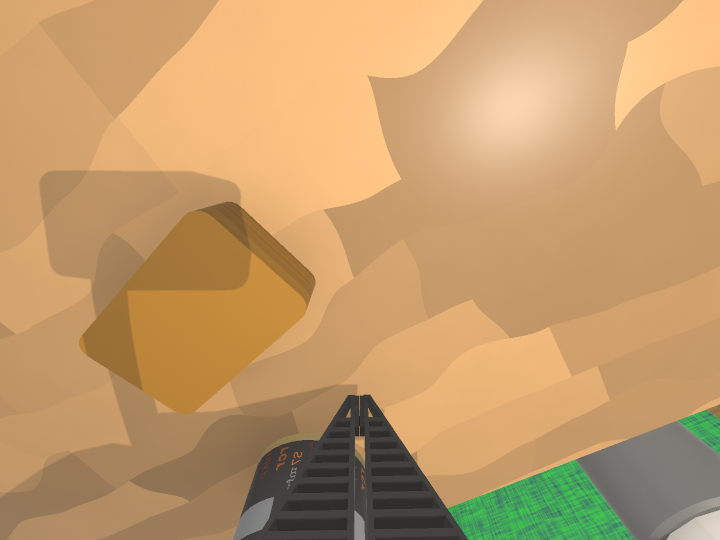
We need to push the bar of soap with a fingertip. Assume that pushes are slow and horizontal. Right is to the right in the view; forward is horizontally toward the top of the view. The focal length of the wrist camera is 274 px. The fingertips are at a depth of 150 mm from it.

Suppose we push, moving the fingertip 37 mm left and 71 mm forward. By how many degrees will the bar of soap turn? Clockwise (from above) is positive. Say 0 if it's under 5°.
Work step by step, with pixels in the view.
The push goes from (359, 399) to (278, 281).
In the view, it goes mostly up.
The center of mass is at (206, 311).
The push's line passes right of the center of mass.
Pushing up, right of the center of mass, turns it counterclockwise.
Answer: -25

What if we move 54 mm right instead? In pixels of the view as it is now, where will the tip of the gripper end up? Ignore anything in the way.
(458, 398)

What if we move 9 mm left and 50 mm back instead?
(344, 462)

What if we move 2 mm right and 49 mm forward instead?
(363, 322)
